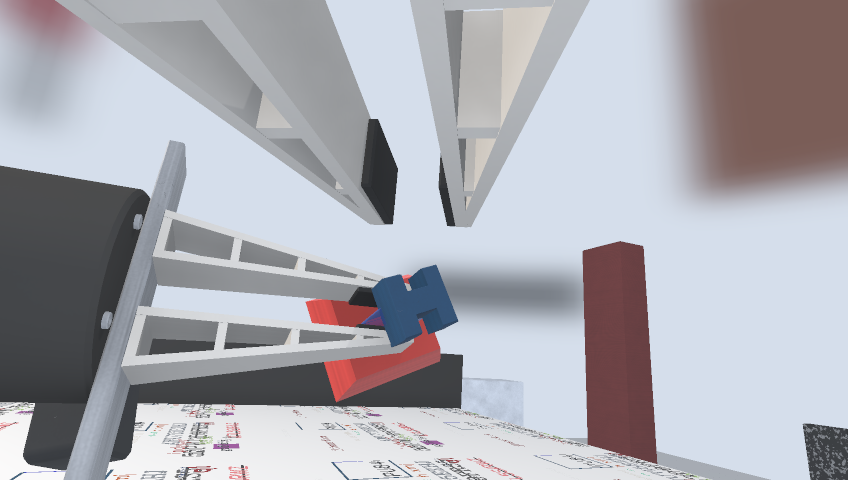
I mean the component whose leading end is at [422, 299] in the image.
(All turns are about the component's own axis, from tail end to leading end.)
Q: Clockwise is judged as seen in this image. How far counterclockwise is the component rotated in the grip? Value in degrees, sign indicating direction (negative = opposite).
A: +22
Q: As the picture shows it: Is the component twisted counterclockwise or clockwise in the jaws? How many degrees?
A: Counterclockwise, 22 degrees
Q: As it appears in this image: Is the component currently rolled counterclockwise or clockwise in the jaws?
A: Counterclockwise
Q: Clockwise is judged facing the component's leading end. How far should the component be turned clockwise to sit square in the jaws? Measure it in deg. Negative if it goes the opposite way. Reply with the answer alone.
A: +22
